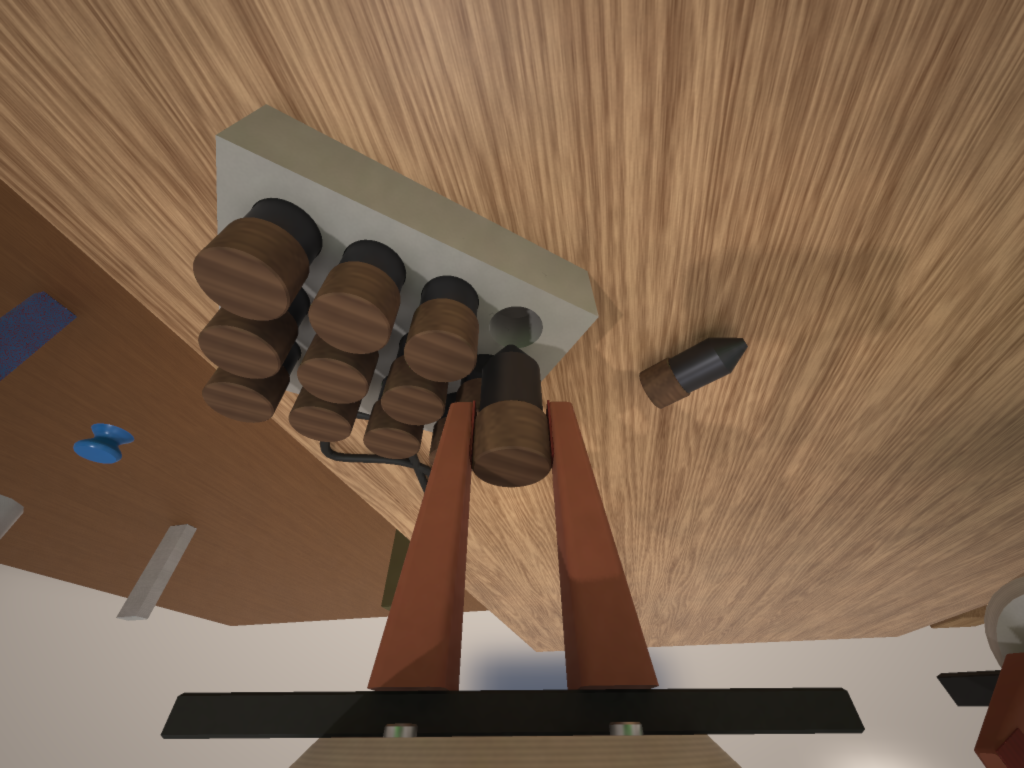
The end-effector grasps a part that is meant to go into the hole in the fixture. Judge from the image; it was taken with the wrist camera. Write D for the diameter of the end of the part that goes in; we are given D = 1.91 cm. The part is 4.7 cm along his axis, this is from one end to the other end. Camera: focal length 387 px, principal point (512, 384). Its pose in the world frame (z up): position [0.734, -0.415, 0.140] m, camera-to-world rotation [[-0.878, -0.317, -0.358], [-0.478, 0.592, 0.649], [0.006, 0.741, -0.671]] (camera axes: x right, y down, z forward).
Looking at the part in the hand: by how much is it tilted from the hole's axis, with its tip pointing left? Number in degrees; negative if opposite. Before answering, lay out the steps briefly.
Tip at (510, 349)
30 mm back along its center line: (511, 418)
If it were straight, that would be at (511, 418)
The difference has a component of 0.0 px right
At about 3.37 px/mm, that's 0.0 / 3.37 = 0.0 mm
Its back end leans asin(0.0 / 30) = 0° that way
Answer: 0
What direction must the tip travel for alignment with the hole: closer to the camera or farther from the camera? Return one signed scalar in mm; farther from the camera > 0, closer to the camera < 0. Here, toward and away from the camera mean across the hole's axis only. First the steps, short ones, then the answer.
Tip at (510, 349), hole at (515, 328)
Gap along the axis ≈ 10.9 mm
Pushed straight in, it lands at (510, 329)
Its miss has a component of 0.6 px farther from the camera
Scale that way ≈ 2.12 px/mm
Offset = 0.6 / 2.12 = 0.3 mm
Answer: -0.3
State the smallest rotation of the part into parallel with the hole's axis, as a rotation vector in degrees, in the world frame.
[0, 0, 0]
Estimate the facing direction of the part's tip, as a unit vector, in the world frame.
[0.00, 0.00, -1.00]
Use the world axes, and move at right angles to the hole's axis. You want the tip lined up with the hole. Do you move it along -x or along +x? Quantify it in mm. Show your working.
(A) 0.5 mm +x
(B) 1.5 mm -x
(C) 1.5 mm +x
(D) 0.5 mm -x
Move right ≈ 1.9 mm, along [-0.87, -0.49, 0.00]
Move farther from the camera ≈ -0.3 mm, along [-0.49, 0.87, 0.00]
x: 1.9 × -0.87 + -0.3 × -0.49 = -1.5 mm
Answer: B
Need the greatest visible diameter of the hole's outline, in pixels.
54
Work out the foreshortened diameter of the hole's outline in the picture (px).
42
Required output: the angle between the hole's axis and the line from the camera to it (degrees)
40
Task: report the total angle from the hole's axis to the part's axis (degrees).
0
